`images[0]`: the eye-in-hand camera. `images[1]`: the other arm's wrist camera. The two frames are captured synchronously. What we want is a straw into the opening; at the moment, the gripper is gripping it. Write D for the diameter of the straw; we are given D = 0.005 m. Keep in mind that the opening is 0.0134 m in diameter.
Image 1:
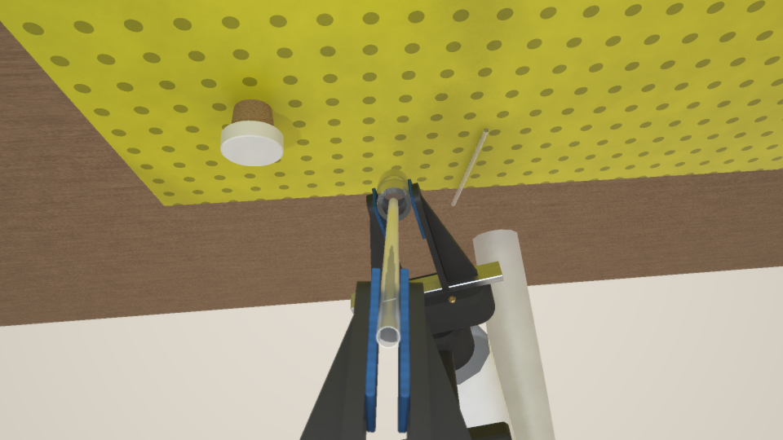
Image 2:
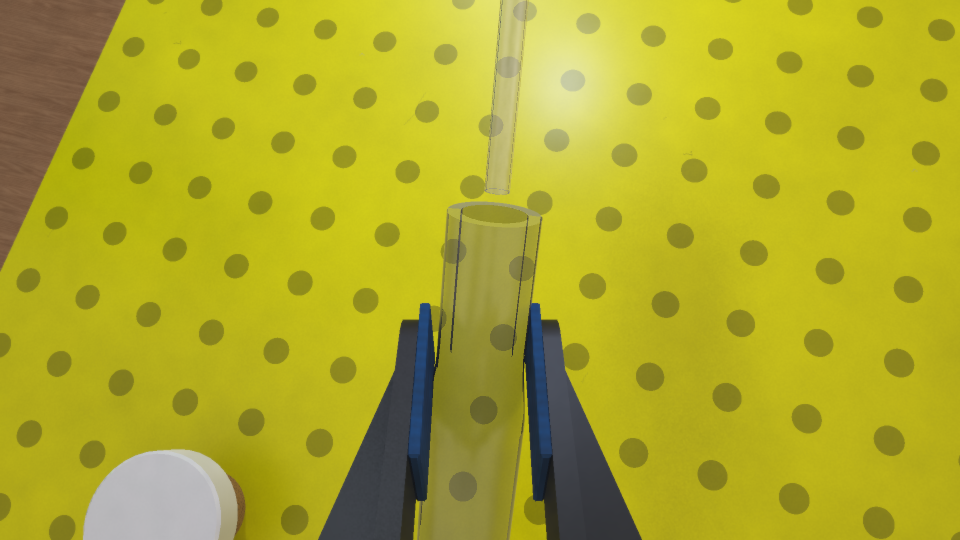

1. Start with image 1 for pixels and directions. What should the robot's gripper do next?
It's lined up and straight, so guide it straight in.
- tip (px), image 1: (393, 202)
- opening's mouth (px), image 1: (394, 204)
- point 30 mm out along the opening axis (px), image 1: (394, 215)
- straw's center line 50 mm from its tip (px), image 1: (392, 222)
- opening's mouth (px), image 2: (494, 213)
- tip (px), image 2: (497, 191)
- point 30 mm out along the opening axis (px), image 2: (510, 51)
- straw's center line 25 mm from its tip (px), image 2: (509, 57)
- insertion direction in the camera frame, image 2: [-0.09, 0.94, 0.34]
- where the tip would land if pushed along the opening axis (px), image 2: (495, 211)
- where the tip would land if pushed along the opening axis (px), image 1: (393, 201)
